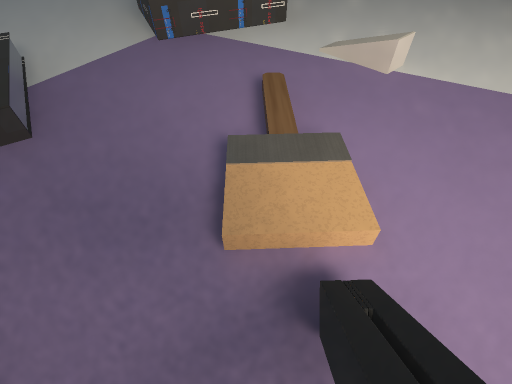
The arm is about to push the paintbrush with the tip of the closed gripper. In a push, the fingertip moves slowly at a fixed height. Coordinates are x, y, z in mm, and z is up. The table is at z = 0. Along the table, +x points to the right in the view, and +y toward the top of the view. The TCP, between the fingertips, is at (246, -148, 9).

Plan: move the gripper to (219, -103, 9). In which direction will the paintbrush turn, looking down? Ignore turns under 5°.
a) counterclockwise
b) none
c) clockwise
c

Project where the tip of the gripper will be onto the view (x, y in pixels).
(268, 211)

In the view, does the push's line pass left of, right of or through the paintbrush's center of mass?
Left of it
